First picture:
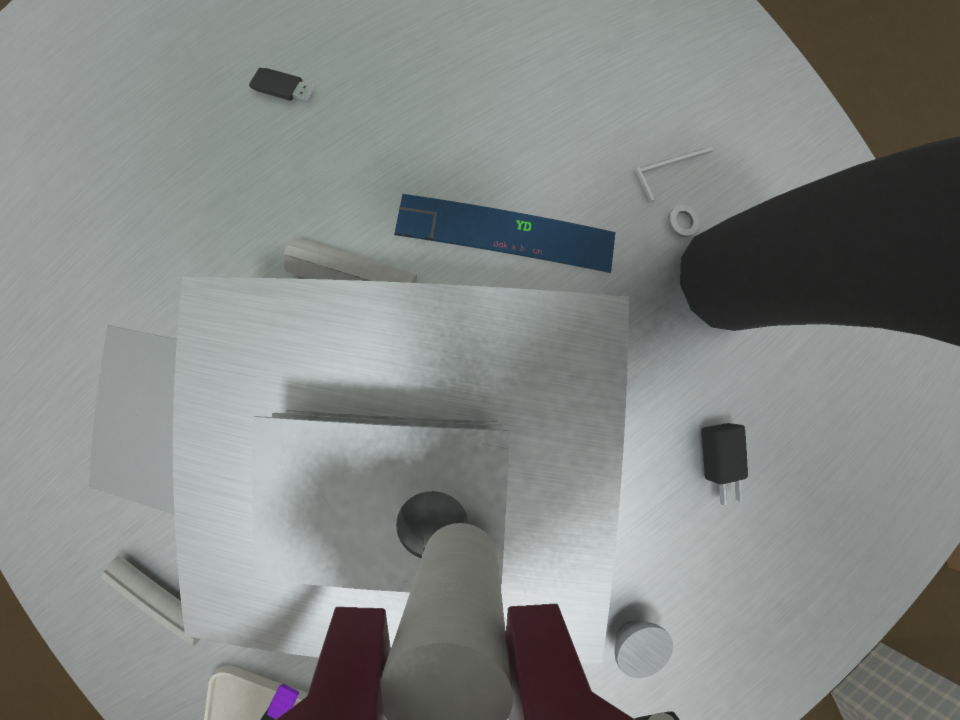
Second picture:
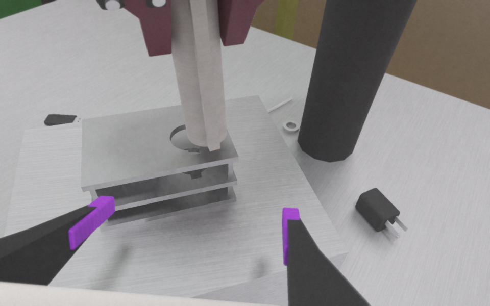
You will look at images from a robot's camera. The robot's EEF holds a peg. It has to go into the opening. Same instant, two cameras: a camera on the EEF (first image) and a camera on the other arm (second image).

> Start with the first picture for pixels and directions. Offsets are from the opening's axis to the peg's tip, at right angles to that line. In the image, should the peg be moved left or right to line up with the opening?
Left
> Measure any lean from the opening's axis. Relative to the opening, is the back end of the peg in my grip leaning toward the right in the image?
No
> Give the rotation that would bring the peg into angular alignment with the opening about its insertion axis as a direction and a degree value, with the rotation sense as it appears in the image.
clockwise 3 deg
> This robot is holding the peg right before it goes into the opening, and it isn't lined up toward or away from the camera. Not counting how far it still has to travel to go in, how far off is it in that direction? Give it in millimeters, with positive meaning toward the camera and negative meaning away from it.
-8.5 mm
